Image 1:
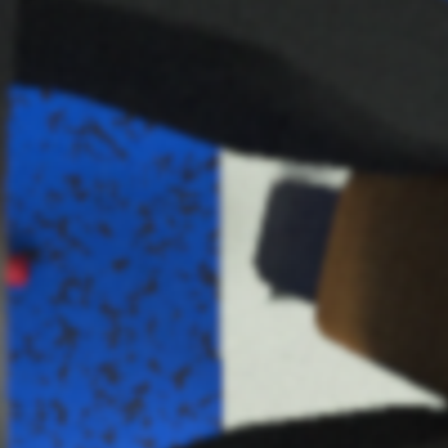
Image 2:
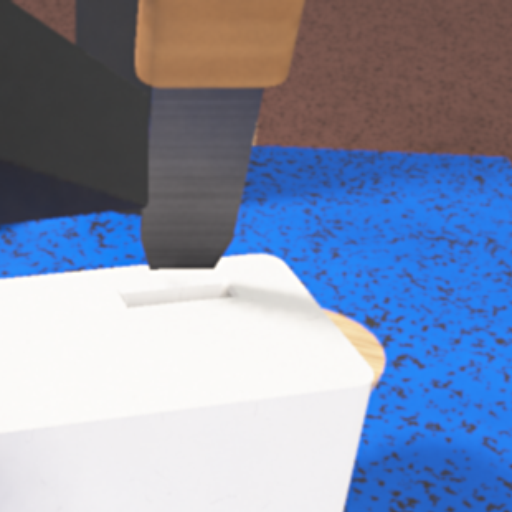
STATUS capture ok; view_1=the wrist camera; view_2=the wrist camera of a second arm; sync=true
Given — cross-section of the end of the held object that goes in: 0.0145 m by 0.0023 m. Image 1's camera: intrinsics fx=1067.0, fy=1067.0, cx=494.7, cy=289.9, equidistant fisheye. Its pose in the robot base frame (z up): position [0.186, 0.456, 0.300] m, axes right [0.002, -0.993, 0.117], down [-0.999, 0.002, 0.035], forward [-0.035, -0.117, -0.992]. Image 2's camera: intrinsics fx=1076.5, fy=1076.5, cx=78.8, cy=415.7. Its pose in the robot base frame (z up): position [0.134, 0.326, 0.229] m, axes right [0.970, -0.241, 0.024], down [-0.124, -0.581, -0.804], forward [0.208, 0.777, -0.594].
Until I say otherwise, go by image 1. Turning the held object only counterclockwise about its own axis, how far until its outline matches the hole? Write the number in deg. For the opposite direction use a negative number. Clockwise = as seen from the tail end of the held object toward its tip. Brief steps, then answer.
Across its tip, its midline runs from (255, 263) to (271, 191)
Matched to the hole, that would run from (262, 263) to (263, 191)
So it's rolled about 13° clockwise
=> 13
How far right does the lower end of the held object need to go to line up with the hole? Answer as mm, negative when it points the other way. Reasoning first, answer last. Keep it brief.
Tip at (263, 227), hole at (285, 238)
Gap along the axis ≈ 2.7 mm
Pushed straight in, it lands at (264, 227)
Its miss has a component of 20.8 px left
Scale that way ≈ 6.72 px/mm
Offset = 20.8 / 6.72 = 3.1 mm
=> 3.1
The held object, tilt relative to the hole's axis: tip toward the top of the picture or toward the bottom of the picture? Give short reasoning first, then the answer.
Tip at (263, 227)
50 mm back along its center line: (394, 265)
If it were straight, that would be at (213, 215)
The difference has a component of 50.2 px toward the bottom of the picture
At about 10.02 px/mm, that's 50.2 / 10.02 = 5.0 mm
Its tail end leans asin(5.0 / 50) = 6° that way, so its tip points toward the top of the picture
=> Up
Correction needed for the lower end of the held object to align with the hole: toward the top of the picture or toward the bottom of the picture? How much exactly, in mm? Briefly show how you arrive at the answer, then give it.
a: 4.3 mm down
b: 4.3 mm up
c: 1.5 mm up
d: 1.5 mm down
Tip at (263, 227), hole at (285, 238)
Gap along the axis ≈ 2.7 mm
Pushed straight in, it lands at (264, 227)
Its miss has a component of 10.2 px toward the top of the picture
Scale that way ≈ 6.79 px/mm
Offset = 10.2 / 6.79 = 1.5 mm
=> d
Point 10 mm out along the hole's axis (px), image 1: (280, 237)
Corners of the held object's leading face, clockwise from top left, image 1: (267, 191), (274, 192), (258, 263), (251, 262)
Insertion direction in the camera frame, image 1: [-0.12, -0.04, 0.99]
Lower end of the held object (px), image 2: (181, 267)
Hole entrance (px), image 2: (177, 292)
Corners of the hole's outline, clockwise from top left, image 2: (120, 289), (222, 278), (234, 294), (130, 305)
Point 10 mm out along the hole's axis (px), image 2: (182, 236)
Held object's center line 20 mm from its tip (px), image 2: (194, 180)
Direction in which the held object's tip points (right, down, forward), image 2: [-0.01, 0.52, 0.85]
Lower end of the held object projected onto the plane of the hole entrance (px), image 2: (180, 281)
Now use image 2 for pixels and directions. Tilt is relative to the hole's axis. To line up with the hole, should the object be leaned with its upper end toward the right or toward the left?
Its upper end should be leaned toward the left.
